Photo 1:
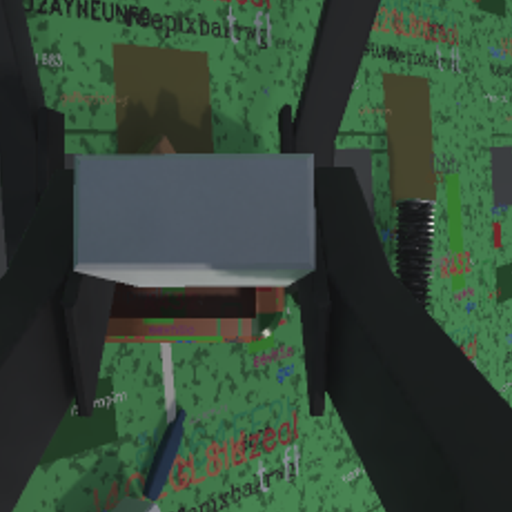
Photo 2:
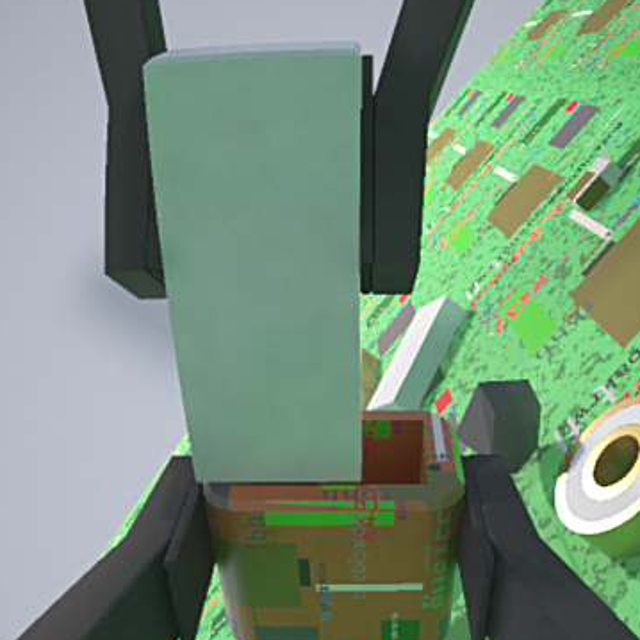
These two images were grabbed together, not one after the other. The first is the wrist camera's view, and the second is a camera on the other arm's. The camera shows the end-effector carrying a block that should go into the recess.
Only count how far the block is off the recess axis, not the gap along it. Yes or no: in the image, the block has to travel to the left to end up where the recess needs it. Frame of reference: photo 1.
Yes
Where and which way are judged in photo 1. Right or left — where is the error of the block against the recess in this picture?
Right
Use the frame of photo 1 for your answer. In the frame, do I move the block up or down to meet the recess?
down
